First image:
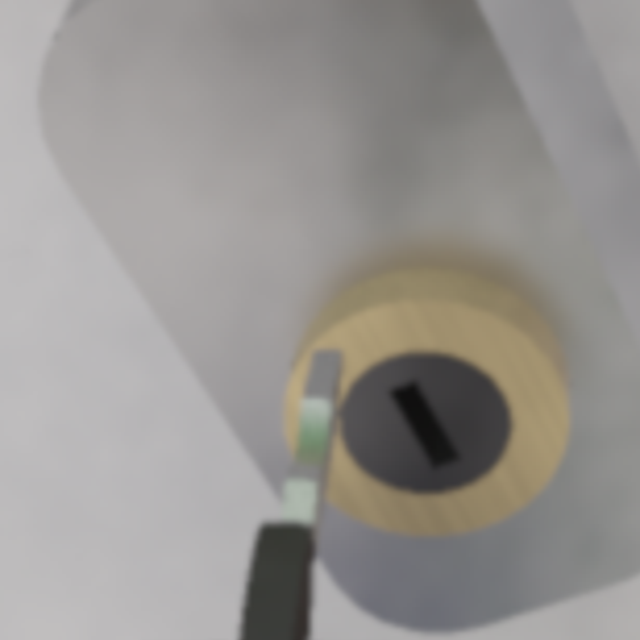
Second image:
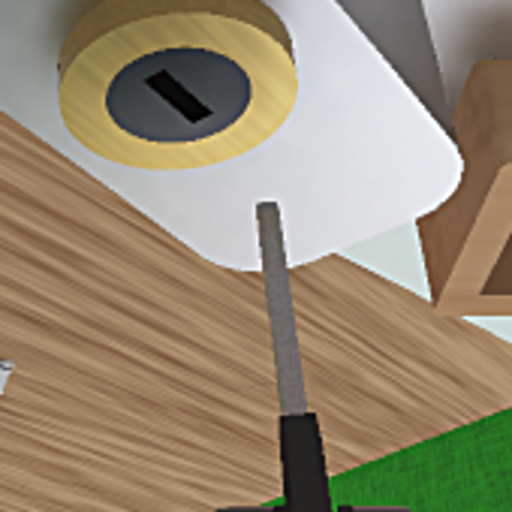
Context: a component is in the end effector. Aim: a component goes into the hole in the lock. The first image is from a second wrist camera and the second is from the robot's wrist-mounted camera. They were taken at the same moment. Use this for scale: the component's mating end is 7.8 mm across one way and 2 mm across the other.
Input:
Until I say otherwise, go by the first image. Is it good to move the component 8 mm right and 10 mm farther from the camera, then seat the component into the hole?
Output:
No. Turn the component 31° counterclockwise, as seen from its tail end. Then make that move, and push it straight in.
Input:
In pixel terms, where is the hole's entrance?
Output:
(424, 425)
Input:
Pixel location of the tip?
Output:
(328, 363)
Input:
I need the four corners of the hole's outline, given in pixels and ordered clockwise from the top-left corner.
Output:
(387, 390), (415, 379), (461, 458), (433, 468)
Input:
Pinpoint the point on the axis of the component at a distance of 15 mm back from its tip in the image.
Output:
(306, 490)
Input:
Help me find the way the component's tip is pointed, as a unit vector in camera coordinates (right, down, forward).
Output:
[0.12, -0.73, 0.67]
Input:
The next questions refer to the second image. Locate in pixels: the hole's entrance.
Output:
(178, 97)
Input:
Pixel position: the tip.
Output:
(266, 208)
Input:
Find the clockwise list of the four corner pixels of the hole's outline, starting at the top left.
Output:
(142, 80), (163, 68), (214, 113), (192, 124)
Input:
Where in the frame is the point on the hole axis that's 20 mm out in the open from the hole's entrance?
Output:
(194, 268)
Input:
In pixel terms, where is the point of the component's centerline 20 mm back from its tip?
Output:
(289, 385)
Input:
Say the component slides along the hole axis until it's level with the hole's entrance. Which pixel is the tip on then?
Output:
(258, 153)
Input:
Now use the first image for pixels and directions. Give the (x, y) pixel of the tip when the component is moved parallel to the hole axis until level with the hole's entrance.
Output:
(338, 308)
